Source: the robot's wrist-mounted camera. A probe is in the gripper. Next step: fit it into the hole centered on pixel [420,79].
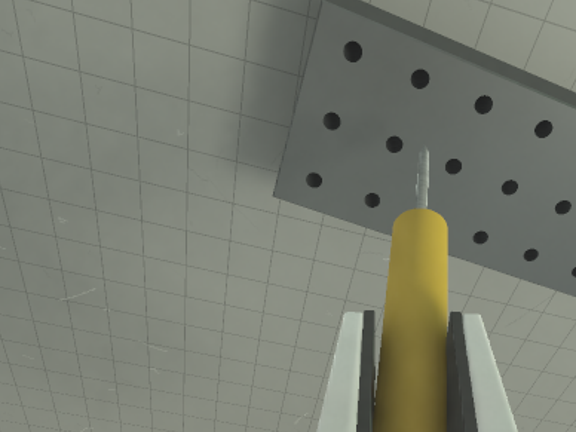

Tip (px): [424, 145]
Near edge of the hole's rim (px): [418, 69]
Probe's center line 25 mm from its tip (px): [420, 214]
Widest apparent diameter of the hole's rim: 20 px
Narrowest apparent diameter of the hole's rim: 19 px
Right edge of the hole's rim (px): [429, 77]
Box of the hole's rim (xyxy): [410, 69, 429, 89]

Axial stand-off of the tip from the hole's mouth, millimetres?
Unclear when looking along the axis: roughly 7 to 22 mm. A side view would settle it.
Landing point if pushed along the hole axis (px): [422, 128]
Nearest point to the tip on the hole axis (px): [422, 93]

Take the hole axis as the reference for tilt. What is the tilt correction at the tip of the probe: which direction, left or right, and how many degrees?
Left, 6°

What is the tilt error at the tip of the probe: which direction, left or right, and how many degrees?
Right, 6°

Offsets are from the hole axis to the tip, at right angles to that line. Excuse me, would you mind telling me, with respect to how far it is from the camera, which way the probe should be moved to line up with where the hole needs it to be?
Nearer the camera

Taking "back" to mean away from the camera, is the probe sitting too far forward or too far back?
too far back

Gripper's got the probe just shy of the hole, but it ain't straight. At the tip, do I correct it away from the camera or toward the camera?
Away
